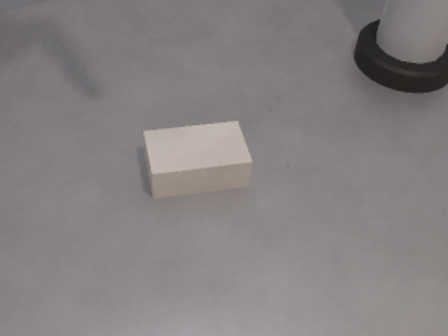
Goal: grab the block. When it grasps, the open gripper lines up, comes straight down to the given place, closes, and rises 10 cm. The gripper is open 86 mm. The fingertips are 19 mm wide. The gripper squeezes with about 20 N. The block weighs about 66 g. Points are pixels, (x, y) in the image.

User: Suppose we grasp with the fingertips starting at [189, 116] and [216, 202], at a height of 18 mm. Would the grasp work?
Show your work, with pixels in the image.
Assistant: Way in: clear.
The fingers overlap it by 7 mm from their tips.
Width at the pads: 42 mm
Once gripped, the pads press on it head-on.
Weight: about 66 g
Center of mass: [196, 158], 3 mm horizontally from the middle of where it's gripped
The pads can hold that.
Answer: Yes
